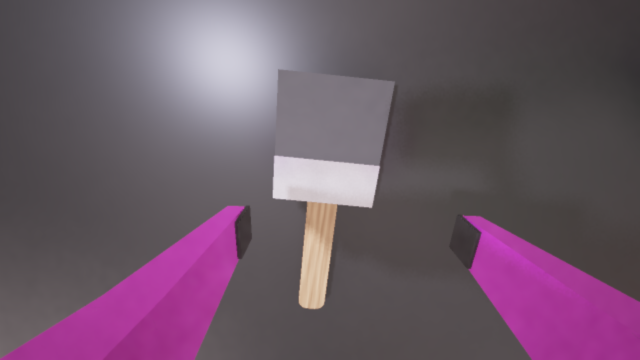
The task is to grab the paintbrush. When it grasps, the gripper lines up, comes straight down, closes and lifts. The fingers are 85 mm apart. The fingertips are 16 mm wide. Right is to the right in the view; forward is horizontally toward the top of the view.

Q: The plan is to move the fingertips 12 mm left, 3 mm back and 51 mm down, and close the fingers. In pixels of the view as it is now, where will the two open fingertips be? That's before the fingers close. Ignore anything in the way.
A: (256, 185) and (392, 190)

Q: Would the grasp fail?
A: No

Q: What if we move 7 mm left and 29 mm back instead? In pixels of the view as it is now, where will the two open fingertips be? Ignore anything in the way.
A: (243, 277) and (426, 285)

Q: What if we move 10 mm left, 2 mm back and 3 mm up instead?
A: (226, 230) and (431, 239)
